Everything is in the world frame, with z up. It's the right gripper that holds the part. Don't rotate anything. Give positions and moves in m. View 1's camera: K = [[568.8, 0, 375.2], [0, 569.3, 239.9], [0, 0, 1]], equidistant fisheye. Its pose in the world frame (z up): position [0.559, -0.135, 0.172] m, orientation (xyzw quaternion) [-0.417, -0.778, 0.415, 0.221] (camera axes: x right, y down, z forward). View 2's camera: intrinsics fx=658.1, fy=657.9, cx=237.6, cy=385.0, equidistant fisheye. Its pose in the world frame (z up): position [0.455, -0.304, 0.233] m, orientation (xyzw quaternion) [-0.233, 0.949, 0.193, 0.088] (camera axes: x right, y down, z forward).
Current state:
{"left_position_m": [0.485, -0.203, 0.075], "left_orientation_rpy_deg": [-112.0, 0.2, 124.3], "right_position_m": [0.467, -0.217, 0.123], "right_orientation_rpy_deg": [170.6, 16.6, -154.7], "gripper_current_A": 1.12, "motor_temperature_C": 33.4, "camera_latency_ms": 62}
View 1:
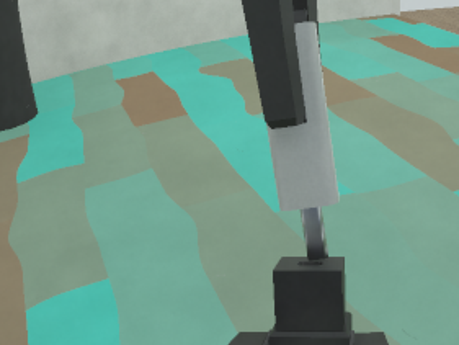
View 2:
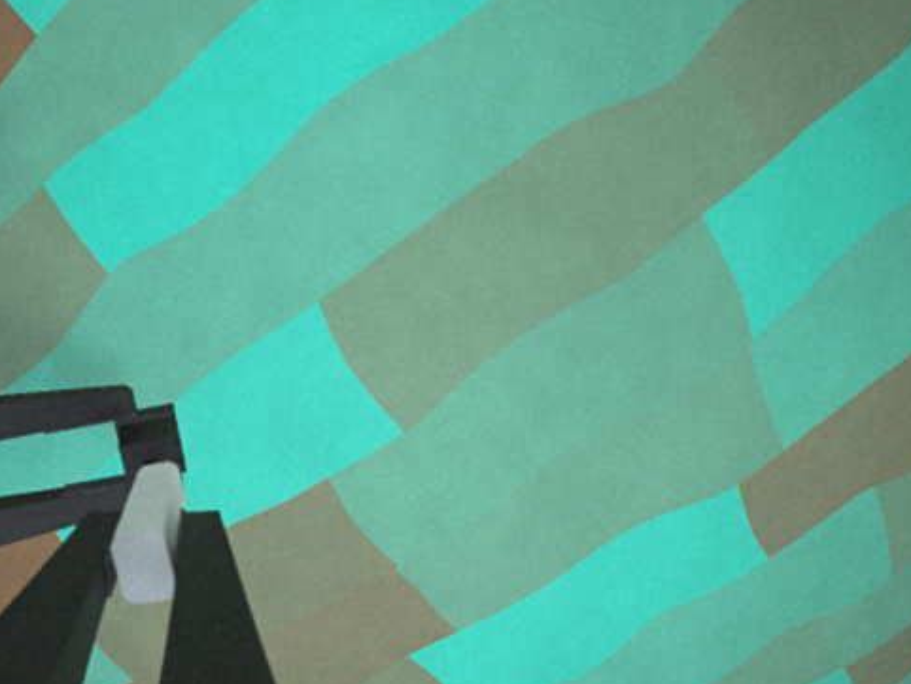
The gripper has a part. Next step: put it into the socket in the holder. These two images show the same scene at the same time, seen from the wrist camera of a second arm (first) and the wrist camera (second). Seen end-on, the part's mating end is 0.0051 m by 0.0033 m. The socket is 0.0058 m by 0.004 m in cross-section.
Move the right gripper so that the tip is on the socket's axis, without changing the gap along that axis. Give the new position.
[0.471, -0.216, 0.124]

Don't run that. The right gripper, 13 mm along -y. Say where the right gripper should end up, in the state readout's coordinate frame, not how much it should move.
[0.467, -0.230, 0.123]
